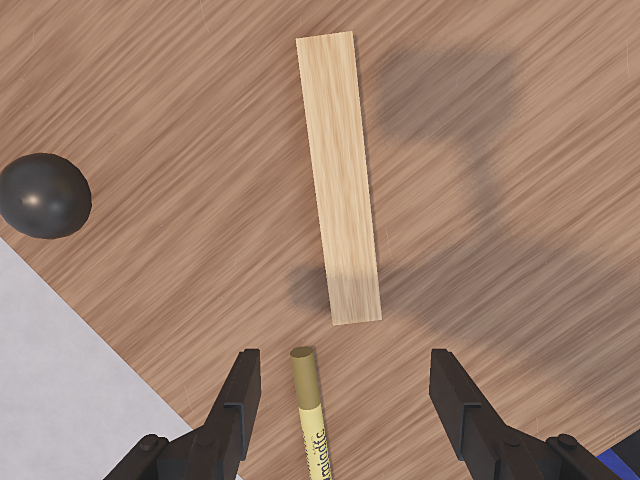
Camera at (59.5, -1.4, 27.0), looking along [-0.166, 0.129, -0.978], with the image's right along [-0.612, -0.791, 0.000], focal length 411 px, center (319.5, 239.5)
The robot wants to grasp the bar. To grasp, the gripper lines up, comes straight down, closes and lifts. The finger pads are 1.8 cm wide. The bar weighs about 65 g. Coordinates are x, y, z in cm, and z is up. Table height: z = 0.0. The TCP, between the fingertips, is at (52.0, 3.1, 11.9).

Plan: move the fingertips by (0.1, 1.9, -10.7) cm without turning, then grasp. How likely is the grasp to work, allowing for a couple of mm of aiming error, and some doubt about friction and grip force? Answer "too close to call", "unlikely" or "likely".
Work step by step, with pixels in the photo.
Open fingertips: (260, 301) and (362, 301)
Their height above the table: 1.3 cm
Way in: a finger hits the bar at (373, 291).
Answer: unlikely
